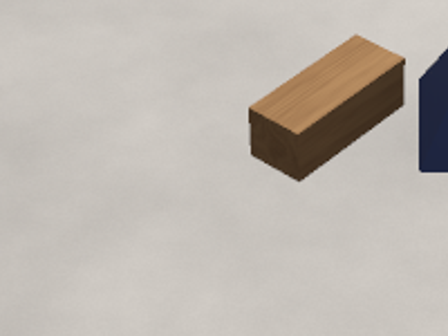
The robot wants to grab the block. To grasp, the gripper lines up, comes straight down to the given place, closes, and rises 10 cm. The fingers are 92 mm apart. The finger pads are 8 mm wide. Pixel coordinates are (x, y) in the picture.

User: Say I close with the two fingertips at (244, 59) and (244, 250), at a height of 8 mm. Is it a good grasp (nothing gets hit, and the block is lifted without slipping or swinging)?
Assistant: No
